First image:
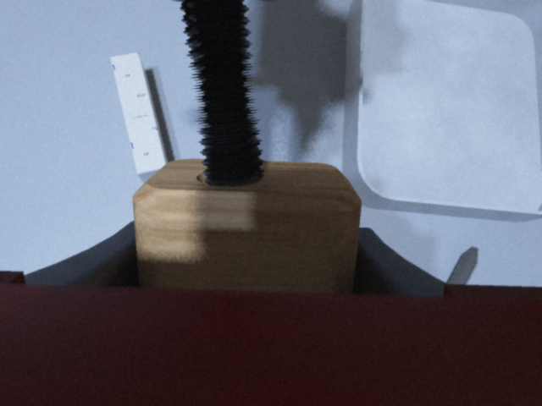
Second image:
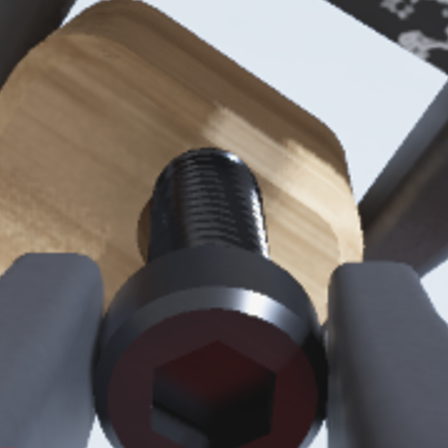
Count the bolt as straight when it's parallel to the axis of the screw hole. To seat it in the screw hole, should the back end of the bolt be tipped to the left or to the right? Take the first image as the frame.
right

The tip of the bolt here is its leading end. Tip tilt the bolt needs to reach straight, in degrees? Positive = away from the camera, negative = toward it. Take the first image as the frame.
+4°

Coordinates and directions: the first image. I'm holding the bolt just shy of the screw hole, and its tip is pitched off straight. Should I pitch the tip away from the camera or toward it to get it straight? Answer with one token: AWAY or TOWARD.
AWAY

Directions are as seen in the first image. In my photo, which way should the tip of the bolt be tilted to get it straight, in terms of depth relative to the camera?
Away from the camera

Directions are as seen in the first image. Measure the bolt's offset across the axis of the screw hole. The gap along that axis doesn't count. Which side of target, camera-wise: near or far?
Near.

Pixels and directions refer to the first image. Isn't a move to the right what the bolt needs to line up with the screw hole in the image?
No

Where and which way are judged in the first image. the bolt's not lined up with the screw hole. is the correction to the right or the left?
to the left
